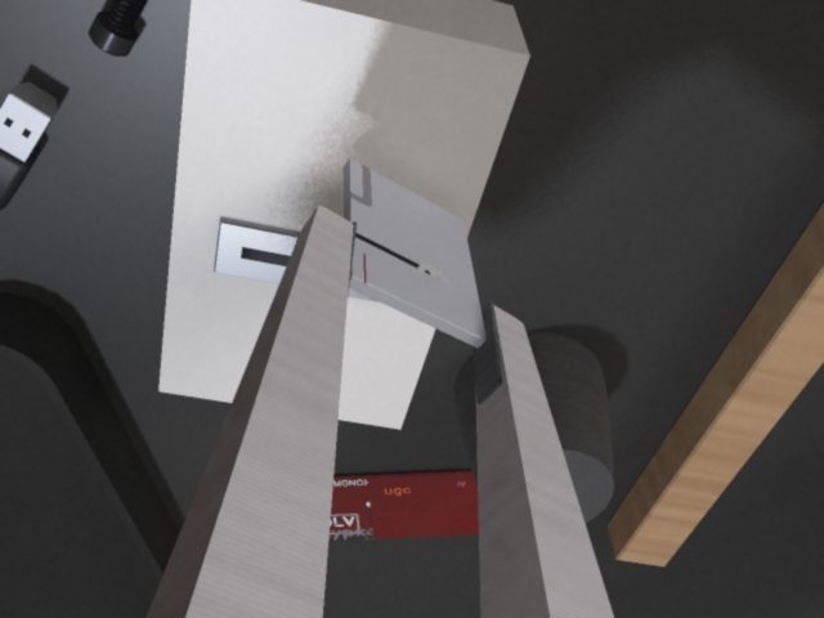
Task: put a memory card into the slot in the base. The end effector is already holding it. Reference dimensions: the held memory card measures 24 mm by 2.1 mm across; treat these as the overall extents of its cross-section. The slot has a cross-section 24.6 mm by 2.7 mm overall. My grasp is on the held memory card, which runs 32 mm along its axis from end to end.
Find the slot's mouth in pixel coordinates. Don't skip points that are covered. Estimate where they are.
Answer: (306, 264)
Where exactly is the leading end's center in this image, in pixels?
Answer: (405, 193)
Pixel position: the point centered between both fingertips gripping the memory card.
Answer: (416, 273)
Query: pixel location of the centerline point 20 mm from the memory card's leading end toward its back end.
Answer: (412, 263)
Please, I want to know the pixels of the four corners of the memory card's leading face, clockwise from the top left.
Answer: (349, 157), (463, 219), (456, 227), (343, 166)
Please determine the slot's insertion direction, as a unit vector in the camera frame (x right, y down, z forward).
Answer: [-0.02, -0.62, 0.78]
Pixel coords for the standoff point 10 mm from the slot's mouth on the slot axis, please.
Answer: (302, 297)
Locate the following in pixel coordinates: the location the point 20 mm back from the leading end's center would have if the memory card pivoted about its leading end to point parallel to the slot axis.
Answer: (406, 259)
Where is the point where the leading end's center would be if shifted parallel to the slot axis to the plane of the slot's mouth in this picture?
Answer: (405, 186)
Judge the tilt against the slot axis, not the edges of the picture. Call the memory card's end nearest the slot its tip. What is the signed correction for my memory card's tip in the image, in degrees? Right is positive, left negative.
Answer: 3°
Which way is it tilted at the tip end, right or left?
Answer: left
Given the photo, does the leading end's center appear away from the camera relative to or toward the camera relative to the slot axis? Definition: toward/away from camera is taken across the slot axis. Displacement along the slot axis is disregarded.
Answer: toward
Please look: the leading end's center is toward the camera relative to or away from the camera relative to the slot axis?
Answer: toward
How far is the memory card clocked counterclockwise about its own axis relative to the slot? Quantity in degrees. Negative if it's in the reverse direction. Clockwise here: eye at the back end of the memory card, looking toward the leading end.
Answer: -20
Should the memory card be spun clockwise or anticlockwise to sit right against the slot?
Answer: anticlockwise
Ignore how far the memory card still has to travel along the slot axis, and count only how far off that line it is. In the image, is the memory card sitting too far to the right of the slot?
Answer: Yes
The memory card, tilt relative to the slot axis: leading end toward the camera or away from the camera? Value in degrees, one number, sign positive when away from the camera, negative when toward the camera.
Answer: -2
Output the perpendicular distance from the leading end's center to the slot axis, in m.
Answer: 0.0252
